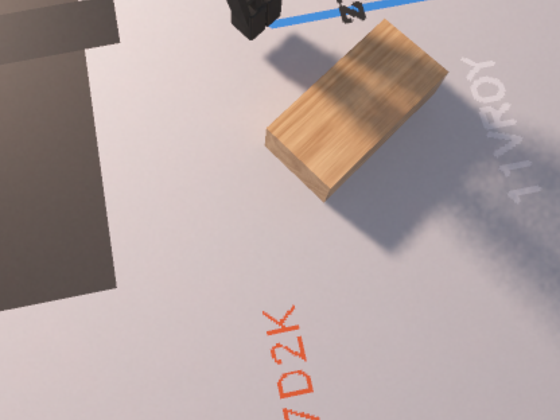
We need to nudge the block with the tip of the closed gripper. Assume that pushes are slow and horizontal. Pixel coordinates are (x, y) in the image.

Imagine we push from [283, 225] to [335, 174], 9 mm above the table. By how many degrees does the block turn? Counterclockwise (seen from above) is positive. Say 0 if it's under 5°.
7
